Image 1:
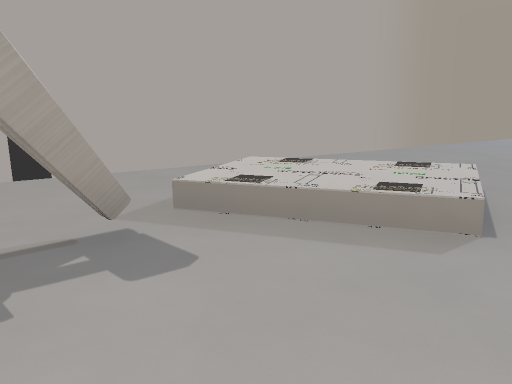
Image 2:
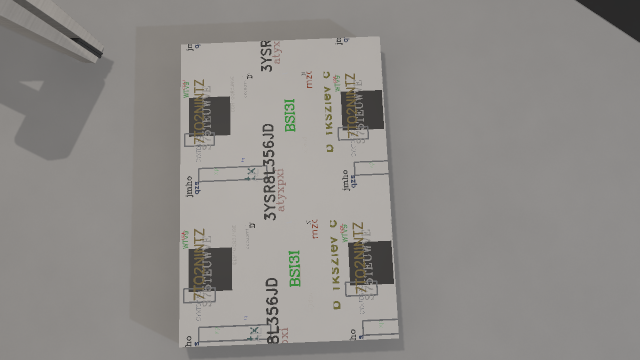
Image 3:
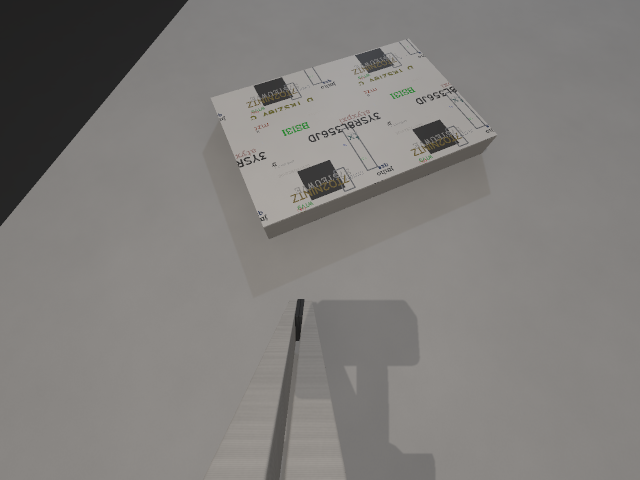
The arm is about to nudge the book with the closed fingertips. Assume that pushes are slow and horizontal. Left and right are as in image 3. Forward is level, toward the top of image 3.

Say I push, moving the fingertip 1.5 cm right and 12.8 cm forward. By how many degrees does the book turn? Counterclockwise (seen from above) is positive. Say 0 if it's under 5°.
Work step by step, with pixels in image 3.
The push goes from (301, 310) to (325, 138).
In image 3, it goes mostly up.
The center of mass is at (347, 126).
The push's line passes left of the center of mass.
Pushing up, left of the center of mass, turns it clockwise.
Answer: -20

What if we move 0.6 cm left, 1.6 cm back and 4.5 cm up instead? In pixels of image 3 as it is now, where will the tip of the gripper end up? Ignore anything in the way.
(276, 337)

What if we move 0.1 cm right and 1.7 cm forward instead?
(303, 281)
